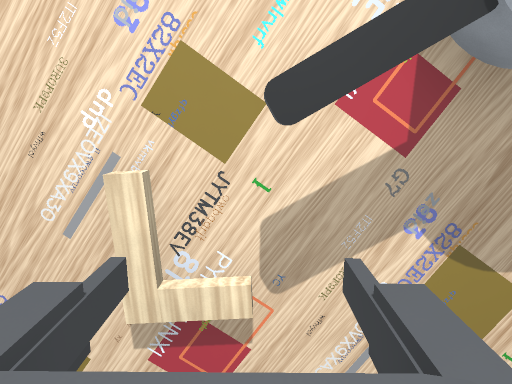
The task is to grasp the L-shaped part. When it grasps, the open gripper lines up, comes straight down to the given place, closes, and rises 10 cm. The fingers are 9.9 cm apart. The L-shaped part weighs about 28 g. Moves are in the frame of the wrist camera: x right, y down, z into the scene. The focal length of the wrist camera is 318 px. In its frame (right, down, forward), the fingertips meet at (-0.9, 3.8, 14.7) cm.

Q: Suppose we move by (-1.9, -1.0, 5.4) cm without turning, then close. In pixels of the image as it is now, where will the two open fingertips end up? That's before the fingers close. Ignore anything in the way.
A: (132, 235) and (289, 236)

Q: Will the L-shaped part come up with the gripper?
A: No
